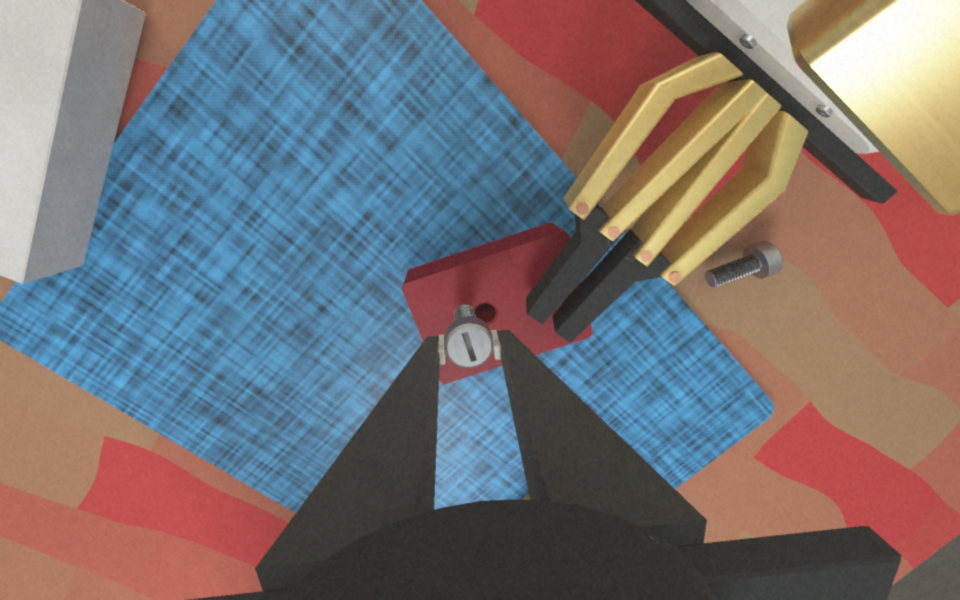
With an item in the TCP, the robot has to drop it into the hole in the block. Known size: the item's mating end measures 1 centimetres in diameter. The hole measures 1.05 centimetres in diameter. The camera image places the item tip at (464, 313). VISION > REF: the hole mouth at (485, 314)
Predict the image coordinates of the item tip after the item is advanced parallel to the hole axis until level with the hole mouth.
(464, 308)
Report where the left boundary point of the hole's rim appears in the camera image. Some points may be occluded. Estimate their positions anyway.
(474, 316)
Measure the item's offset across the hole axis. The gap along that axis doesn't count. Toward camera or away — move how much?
4.8 mm away from the camera.
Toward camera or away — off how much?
4.8 mm toward the camera.
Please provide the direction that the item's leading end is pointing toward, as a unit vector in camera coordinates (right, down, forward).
[-0.09, -0.33, 0.94]
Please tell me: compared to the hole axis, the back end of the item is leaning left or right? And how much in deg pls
Right, 1°
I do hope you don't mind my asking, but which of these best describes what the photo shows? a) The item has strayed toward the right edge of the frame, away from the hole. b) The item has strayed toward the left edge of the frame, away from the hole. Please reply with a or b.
b
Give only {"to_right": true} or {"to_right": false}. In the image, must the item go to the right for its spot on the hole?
{"to_right": true}
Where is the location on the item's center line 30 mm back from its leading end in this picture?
(468, 342)
